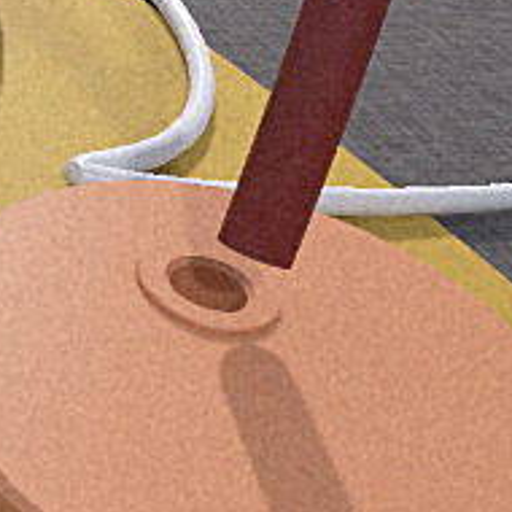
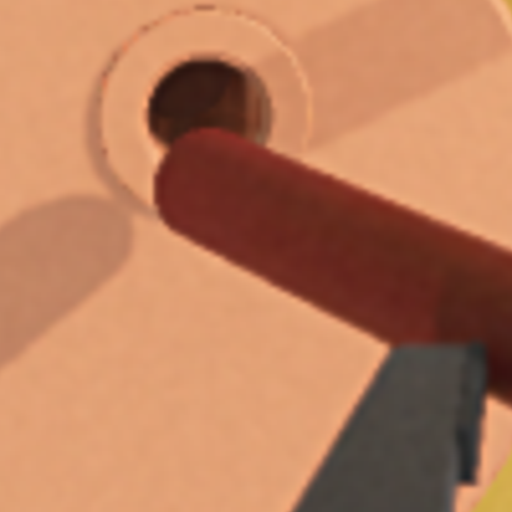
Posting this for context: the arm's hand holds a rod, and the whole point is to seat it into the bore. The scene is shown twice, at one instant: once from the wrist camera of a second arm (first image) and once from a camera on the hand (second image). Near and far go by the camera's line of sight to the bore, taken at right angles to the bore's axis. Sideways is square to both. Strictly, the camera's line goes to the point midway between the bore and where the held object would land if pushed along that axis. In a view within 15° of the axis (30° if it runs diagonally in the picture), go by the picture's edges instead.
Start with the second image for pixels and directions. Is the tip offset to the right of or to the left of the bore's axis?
left

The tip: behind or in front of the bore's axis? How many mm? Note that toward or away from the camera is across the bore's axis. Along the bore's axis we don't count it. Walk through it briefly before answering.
The second image: tip at [205, 184], bore at [205, 117]
The first image: tip at [254, 252], bore at [210, 283]
Let g be the gap along the axis, d the offset away from the second image's camera, and s the offset to the right in the second image
s ≈ -3.2 mm
In the second image it looks 6.2 mm out along the axis: 0.25 g + 0.97 d + 0.02 s = 6.2
In the first image it looks 6.5 mm out along the axis: 0.86 g + 0.11 d + 0.5 s = 6.5
Solving: g = 8.9 mm, d = 4.2 mm
=> behind, 4.2 mm

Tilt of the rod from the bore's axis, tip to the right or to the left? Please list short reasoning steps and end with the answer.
Tip at [205, 184]
50 mm back along its center line: [458, 303]
If it were straight, that would be at [275, 334]
The difference has a component of 179.3 px to the right
At about 11.68 px/mm, that's 179.3 / 11.68 = 15.4 mm
Its tail end leans asin(15.4 / 50) = 18° that way, so its tip points to the left
=> left
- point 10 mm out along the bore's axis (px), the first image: [228, 228]
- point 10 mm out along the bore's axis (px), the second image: [216, 139]
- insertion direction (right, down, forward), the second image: [-0.30, -0.16, 0.94]
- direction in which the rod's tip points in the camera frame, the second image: [-0.59, -0.12, 0.79]
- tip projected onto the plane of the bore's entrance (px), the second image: [196, 164]
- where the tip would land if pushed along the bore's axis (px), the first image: [237, 300]
